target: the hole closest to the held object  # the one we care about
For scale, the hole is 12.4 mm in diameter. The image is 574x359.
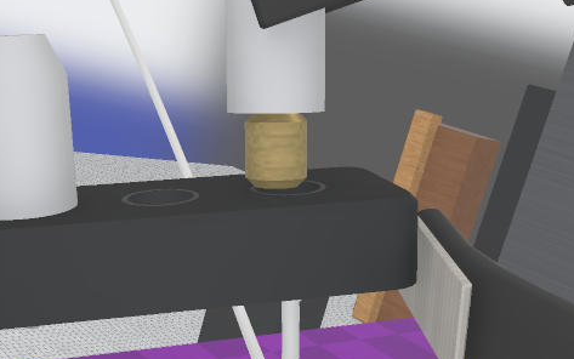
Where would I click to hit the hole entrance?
(287,187)

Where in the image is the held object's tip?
(276,185)

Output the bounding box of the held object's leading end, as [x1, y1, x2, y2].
[254, 183, 297, 188]

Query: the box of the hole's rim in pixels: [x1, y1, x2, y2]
[255, 180, 320, 194]

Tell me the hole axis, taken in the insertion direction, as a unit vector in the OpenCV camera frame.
[0.04, 0.98, 0.22]

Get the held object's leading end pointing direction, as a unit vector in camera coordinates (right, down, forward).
[0.01, 0.99, 0.14]

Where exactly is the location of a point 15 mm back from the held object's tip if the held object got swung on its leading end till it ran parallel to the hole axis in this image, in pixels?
(274,106)

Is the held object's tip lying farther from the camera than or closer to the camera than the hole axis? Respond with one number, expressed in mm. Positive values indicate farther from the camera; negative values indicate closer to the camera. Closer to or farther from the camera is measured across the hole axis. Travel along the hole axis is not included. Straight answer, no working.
-0.1

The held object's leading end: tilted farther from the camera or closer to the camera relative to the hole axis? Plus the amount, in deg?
4° closer

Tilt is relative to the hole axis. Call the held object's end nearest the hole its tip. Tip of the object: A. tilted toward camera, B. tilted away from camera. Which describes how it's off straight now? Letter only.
A

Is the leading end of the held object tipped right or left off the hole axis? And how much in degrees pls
1° left

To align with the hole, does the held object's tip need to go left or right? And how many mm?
2.2 mm right

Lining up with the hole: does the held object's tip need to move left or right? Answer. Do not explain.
Right
